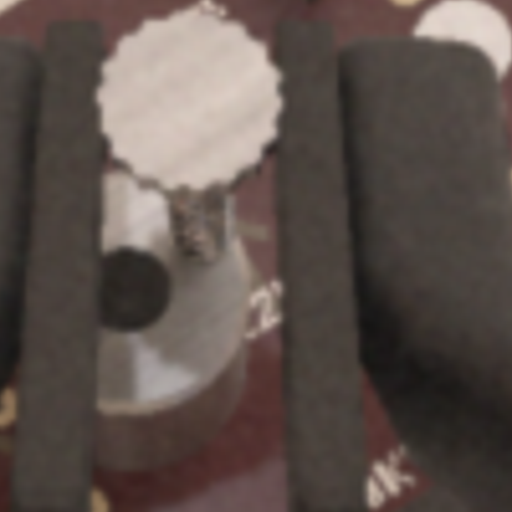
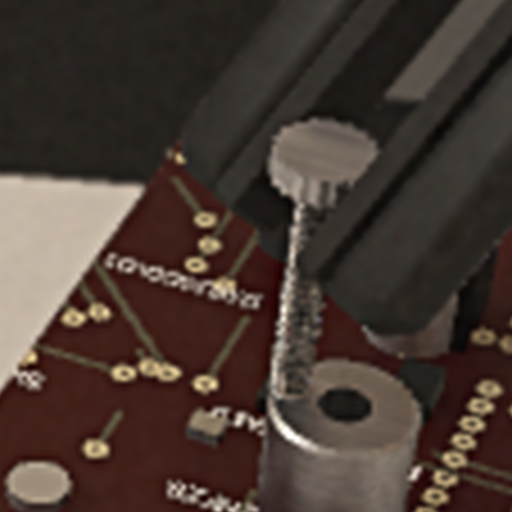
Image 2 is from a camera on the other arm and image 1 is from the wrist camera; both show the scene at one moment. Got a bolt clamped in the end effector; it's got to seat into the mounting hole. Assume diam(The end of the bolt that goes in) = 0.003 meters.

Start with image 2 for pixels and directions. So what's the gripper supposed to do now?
Shift the bolt 4.1 mm right and 0.8 mm to the near side. Then slide it straight in.
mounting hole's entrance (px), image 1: (127,289)
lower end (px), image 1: (203,233)
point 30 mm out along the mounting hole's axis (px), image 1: (114,99)
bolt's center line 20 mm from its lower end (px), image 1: (190,107)
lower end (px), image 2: (289,388)
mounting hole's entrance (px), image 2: (345,405)
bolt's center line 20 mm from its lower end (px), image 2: (324,162)
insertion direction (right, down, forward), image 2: [-0.04, 0.75, 0.66]
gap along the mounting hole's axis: 0.2 mm
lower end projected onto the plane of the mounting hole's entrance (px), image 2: (289,390)
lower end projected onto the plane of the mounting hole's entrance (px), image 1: (203,234)
